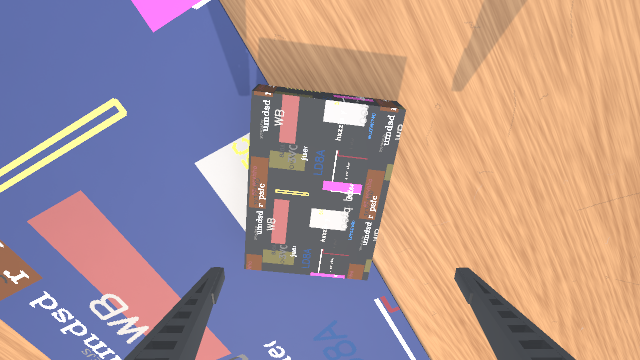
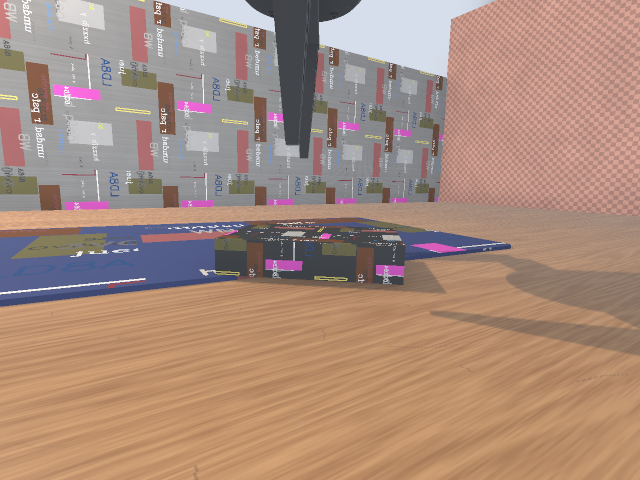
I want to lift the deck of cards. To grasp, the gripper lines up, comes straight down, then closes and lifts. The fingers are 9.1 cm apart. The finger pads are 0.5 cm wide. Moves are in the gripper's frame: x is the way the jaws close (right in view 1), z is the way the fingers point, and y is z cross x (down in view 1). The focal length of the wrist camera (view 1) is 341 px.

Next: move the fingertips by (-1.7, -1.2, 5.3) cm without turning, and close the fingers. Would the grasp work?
Yes.

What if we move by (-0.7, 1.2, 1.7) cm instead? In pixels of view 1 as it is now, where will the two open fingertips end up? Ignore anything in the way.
(221, 270) and (421, 270)

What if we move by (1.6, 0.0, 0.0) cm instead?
(265, 272) and (495, 273)
